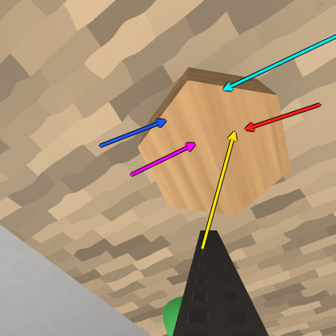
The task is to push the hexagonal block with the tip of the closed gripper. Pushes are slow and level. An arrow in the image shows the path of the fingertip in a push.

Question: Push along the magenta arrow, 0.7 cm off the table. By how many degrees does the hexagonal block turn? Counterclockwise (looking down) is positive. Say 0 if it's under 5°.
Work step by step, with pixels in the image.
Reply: The push goes from (131, 174) to (193, 144).
In the image, it goes mostly right.
The center of mass is at (212, 142). Projected to the push's height, it's at (211, 135).
The push's line passes through the center of mass.
Pushing right, through the center of mass, slides it with almost no turn.
Answer: 0
